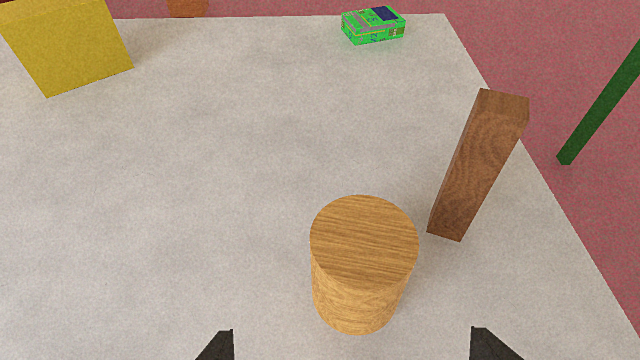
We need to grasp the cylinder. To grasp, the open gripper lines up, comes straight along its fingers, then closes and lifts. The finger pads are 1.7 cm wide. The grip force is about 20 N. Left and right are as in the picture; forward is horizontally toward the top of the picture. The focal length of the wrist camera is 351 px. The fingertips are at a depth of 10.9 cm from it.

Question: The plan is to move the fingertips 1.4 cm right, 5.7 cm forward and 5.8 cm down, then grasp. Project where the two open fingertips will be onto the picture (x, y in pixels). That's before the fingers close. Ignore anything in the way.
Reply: [296, 270] and [430, 268]

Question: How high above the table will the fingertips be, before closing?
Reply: 5.1 cm

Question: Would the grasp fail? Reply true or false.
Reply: false

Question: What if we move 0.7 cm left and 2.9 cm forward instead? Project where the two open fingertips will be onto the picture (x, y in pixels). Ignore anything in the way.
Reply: [229, 267] and [428, 265]
